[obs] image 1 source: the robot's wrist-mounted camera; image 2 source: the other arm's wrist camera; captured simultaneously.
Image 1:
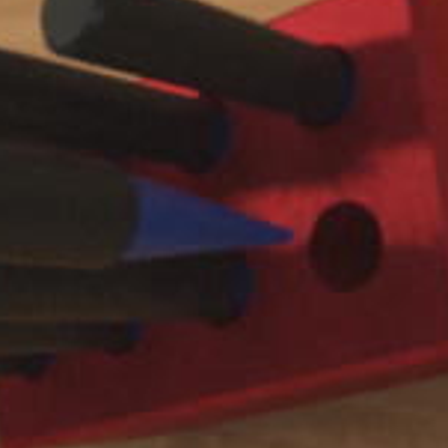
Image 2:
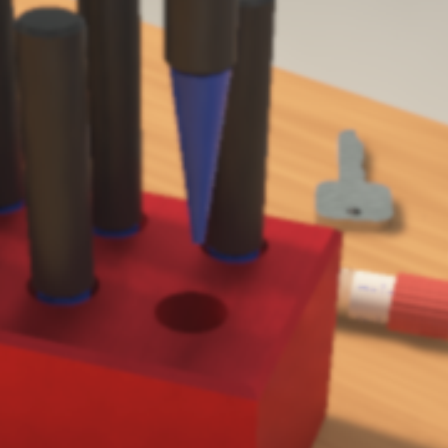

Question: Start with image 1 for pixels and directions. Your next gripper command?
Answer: It's lined up and straight, so push it straight in.
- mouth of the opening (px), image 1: (344, 246)
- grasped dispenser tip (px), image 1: (288, 236)
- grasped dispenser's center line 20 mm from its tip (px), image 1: (183, 224)
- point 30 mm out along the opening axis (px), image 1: (205, 231)
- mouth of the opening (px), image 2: (191, 312)
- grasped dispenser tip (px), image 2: (197, 241)
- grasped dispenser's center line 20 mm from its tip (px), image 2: (198, 133)
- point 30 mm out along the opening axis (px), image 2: (193, 159)
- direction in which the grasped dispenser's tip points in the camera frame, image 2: [-0.05, 0.79, 0.61]
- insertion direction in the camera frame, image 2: [-0.05, 0.79, 0.61]
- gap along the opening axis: 14.5 mm
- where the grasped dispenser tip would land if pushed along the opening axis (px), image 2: (196, 312)
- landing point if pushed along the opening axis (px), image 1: (349, 243)
